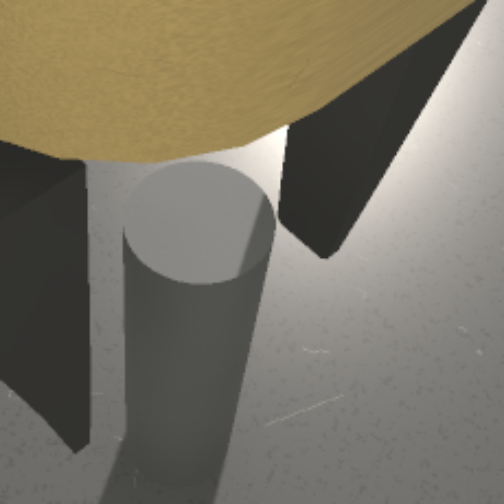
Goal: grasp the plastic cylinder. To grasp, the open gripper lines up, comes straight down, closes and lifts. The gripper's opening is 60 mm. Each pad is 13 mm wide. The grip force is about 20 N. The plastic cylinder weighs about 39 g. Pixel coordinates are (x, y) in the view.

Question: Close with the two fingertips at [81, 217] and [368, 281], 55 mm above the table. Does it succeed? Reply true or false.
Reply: false
